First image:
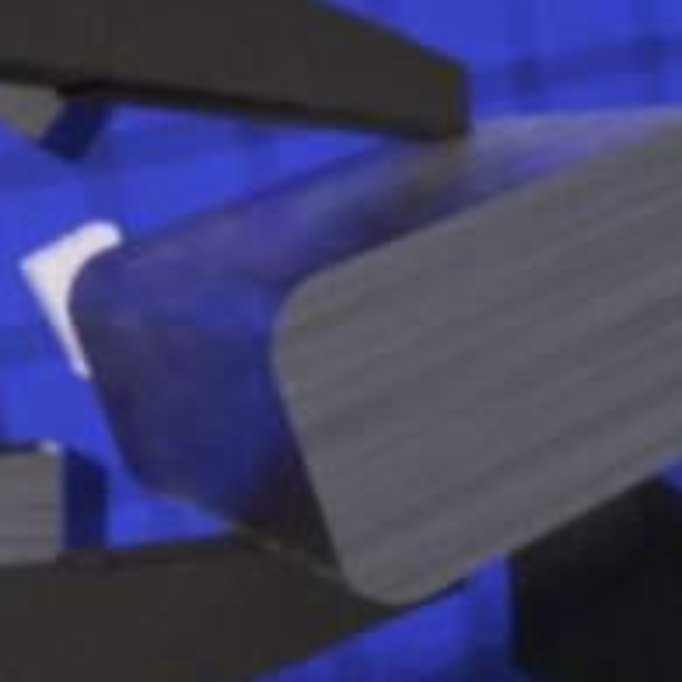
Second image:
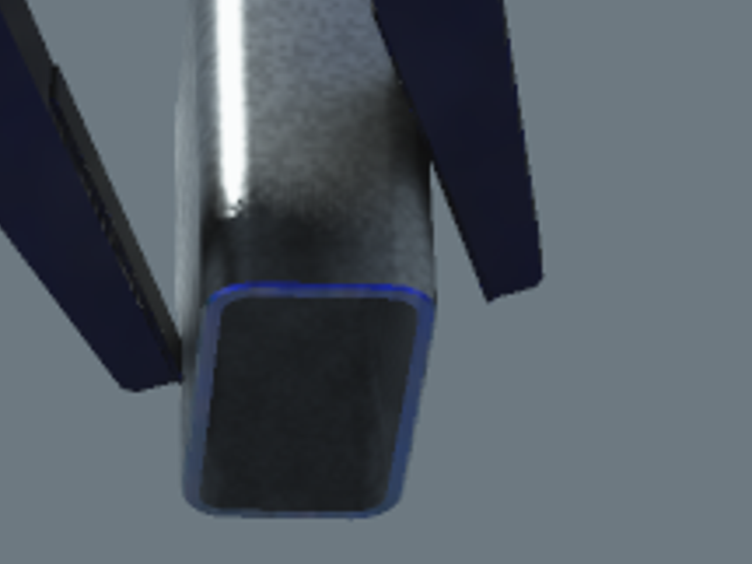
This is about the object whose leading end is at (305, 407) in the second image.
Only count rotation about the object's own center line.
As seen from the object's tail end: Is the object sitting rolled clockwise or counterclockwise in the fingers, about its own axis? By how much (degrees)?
Counterclockwise, 22.0°
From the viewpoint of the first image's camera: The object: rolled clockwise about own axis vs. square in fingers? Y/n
No
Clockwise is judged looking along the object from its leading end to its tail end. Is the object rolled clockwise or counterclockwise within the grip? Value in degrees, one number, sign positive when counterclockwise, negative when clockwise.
-22.0
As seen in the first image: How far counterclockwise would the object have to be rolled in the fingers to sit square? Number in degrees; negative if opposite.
-22.0
